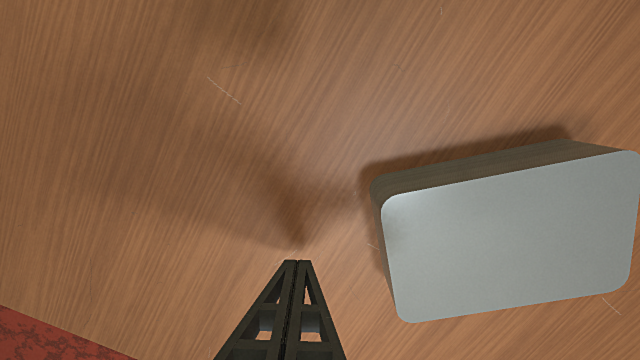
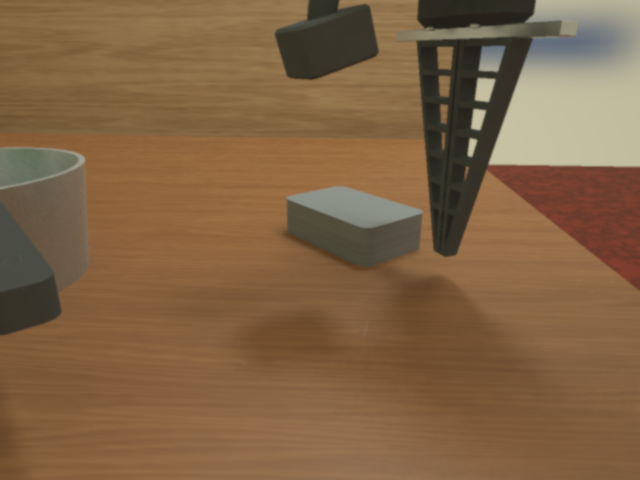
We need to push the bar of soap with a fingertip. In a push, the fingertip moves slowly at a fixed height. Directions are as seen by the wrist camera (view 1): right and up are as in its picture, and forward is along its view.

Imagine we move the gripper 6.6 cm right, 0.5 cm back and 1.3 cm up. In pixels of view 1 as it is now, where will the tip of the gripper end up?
(452, 241)

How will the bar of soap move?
It slides along with almost no turn.
